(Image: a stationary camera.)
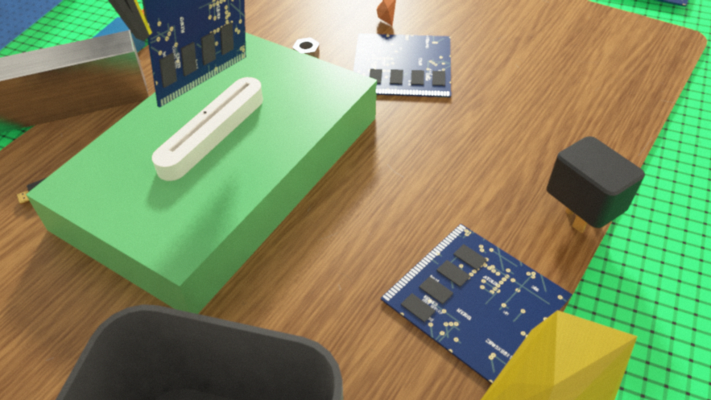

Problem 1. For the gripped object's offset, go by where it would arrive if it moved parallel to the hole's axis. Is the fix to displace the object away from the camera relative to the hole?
Yes
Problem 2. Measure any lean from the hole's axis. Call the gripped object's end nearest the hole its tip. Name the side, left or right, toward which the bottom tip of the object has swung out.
left
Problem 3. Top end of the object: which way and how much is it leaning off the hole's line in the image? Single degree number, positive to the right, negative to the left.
7.3°
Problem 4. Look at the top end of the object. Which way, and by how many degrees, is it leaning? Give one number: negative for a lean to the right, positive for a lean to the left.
-7.3°
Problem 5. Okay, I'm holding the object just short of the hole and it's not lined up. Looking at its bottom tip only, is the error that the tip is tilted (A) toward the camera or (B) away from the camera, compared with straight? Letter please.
A
